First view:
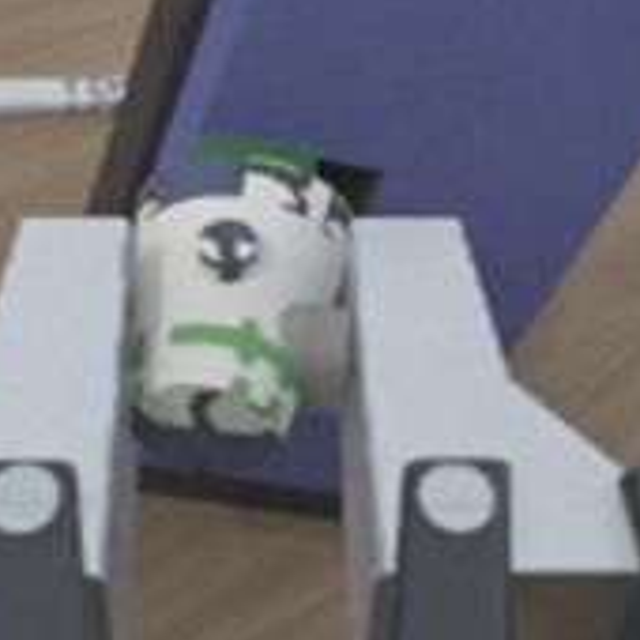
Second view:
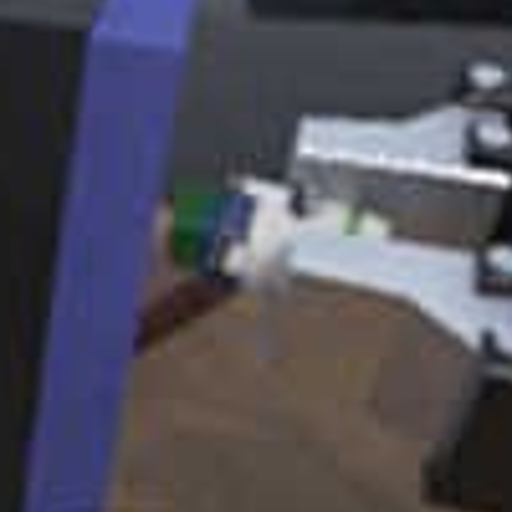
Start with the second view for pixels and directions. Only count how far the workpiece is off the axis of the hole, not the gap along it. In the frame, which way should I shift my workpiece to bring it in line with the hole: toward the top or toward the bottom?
bottom

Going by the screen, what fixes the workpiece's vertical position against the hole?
Bring it lower

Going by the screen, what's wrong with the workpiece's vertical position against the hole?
It's high

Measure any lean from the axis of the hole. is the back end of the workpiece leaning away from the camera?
no

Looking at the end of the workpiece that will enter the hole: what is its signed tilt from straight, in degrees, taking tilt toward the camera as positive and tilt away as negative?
-10°

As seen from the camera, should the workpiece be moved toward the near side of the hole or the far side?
far

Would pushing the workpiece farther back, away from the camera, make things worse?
No
